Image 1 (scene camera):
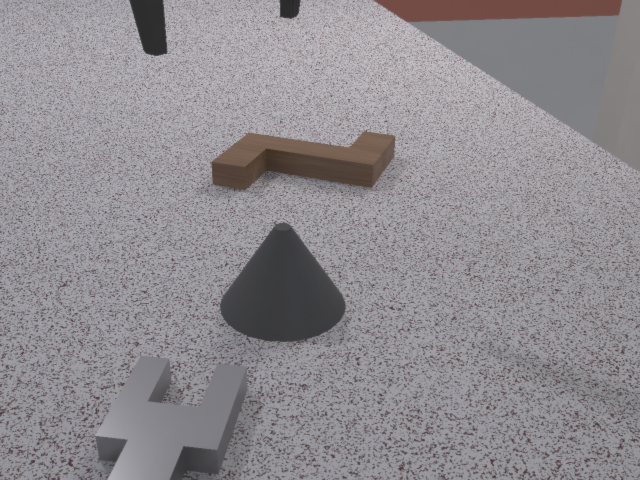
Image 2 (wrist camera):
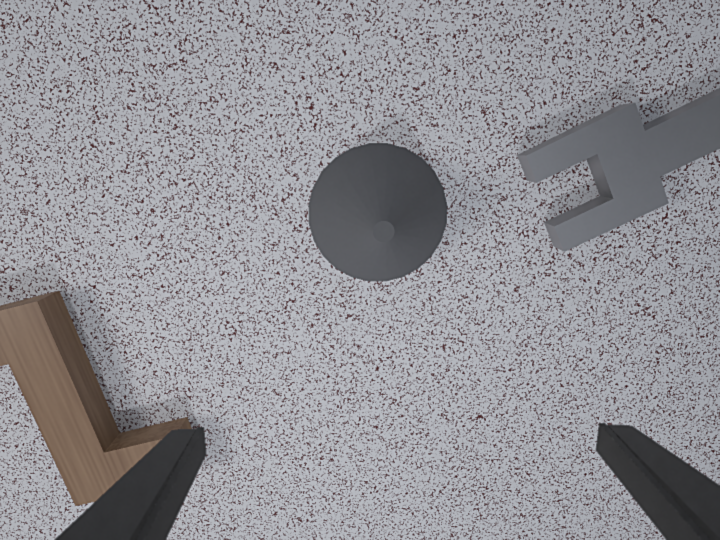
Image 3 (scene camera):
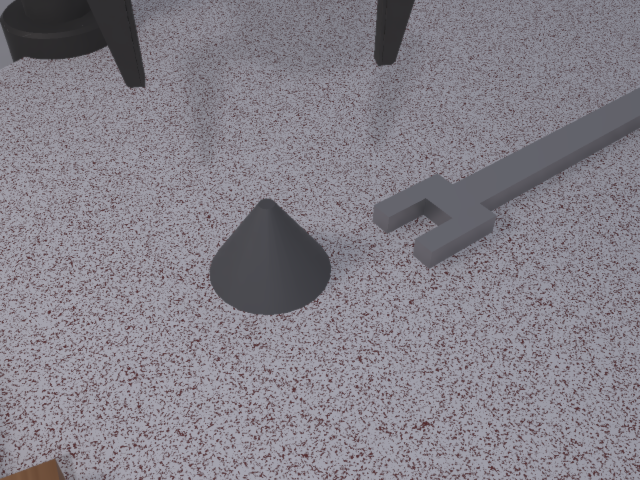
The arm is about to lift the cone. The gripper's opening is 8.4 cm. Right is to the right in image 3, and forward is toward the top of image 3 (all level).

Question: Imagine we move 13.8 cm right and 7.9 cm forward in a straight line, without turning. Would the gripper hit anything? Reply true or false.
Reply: false
